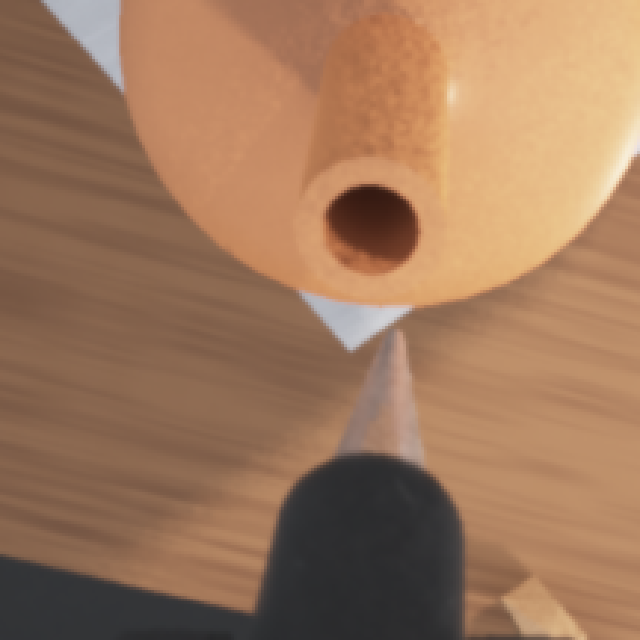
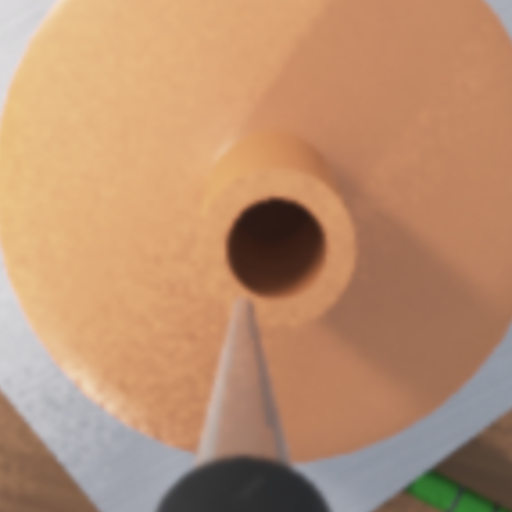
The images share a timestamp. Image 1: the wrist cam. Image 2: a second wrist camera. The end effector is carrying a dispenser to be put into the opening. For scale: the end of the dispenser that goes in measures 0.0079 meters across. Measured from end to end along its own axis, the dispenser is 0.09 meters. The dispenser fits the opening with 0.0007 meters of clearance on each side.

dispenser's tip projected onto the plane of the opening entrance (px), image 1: [401, 217]
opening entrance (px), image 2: [276, 248]
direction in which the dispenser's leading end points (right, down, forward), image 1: [0.00, -0.42, 0.91]
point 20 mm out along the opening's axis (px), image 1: [361, 326]

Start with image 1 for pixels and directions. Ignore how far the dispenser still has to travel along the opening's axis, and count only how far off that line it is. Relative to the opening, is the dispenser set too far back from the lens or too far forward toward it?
Too far forward toward the lens, 1.5 mm.

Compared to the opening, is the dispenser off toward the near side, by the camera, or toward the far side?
Toward the near side, 1.5 mm.
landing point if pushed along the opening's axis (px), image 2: [244, 263]
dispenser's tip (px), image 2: [243, 305]
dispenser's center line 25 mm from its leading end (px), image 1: [381, 441]

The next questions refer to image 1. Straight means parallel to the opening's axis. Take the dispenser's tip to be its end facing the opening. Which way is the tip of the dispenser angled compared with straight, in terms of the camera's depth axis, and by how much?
Away from the camera, 11°
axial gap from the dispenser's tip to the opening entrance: 24.6 mm
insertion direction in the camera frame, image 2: [0.00, -0.29, 0.96]
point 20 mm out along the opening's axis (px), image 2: [279, 280]
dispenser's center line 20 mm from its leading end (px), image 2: [243, 400]

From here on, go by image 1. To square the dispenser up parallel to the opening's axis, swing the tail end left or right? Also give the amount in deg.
1 degree right
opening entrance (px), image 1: [371, 229]
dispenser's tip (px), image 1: [393, 337]

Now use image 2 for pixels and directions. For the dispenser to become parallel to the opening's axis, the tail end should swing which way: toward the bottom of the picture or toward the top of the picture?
up

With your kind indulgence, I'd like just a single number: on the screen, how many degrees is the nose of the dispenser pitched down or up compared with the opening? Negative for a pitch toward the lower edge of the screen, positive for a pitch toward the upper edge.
+11°
